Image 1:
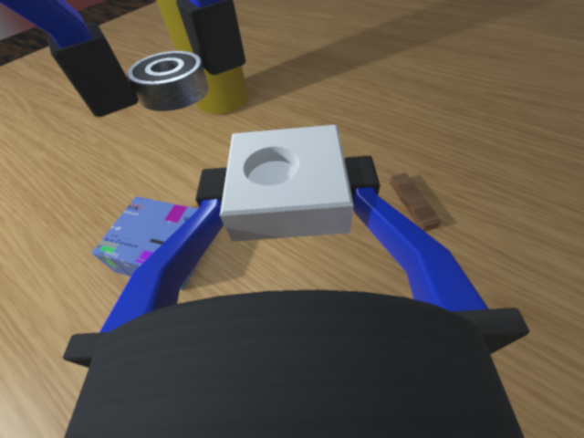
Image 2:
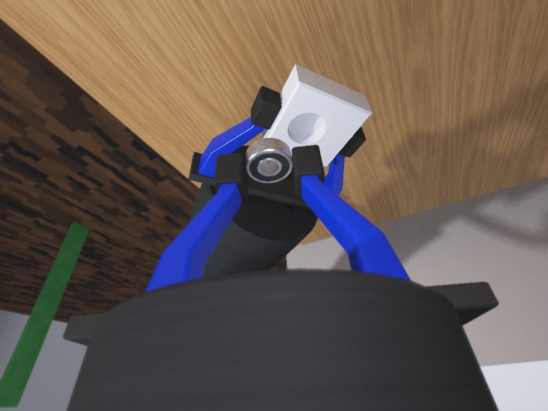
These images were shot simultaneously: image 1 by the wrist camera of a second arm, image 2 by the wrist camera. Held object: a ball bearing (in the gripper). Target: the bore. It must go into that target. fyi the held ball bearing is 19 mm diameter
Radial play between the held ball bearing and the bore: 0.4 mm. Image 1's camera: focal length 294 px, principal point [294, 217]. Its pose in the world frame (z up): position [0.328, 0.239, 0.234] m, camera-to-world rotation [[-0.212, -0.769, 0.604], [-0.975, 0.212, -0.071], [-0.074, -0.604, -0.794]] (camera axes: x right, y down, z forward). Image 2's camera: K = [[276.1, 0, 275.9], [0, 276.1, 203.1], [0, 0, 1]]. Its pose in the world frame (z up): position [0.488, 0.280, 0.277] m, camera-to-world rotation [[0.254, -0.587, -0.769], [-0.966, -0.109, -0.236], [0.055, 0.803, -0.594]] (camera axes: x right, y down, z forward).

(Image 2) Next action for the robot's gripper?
Swing the ball bearing's tail end 2.5° left, pivoting on its leading end. Move the ball bearing 18.9 mm right and 12.6 mm away from the camera. Then guide it straight in.
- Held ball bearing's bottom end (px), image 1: [174, 92]
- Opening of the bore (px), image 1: [271, 165]
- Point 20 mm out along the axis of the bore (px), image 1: [261, 114]
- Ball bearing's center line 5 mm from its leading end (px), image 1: [167, 74]
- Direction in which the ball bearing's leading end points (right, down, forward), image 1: [0.05, 0.63, 0.78]
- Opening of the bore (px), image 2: [306, 129]
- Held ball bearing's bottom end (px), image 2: [268, 155]
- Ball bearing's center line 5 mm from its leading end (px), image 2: [269, 164]
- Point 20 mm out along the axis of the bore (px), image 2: [311, 156]
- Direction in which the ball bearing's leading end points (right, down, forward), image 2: [-0.09, -0.79, 0.61]
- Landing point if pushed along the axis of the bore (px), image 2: [266, 113]
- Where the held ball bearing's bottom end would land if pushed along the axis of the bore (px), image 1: [207, 169]
